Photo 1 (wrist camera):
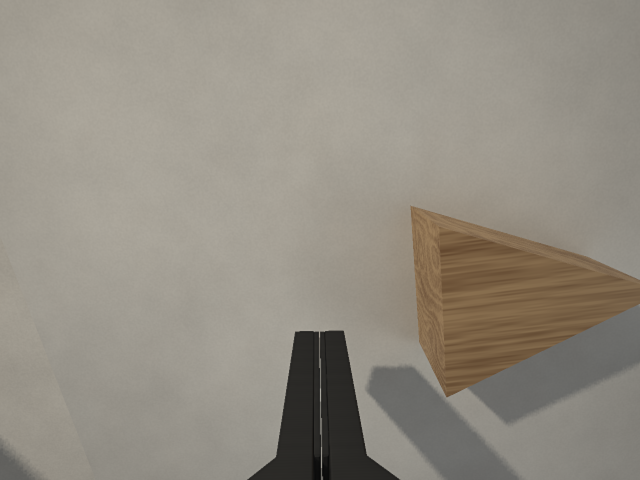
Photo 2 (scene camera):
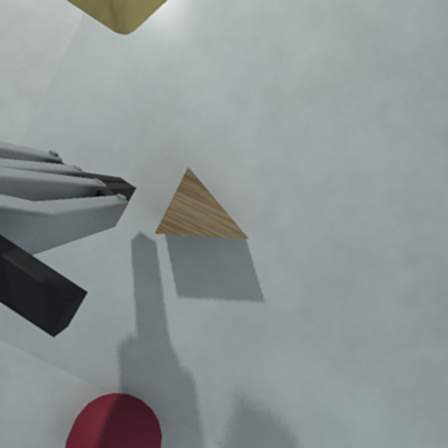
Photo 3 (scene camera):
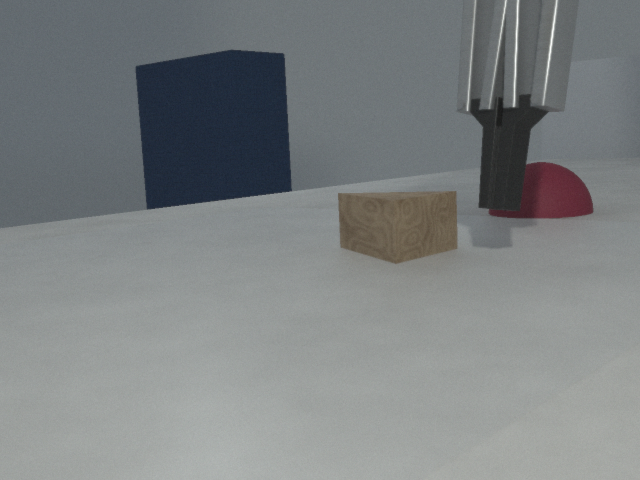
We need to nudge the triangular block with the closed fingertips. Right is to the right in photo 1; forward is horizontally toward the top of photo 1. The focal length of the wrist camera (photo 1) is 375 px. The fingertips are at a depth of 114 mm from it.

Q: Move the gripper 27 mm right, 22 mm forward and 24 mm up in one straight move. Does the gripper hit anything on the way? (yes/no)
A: no

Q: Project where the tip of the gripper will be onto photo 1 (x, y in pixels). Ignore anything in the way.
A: (440, 317)

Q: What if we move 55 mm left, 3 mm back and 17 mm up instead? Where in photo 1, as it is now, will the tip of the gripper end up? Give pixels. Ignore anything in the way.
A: (110, 394)
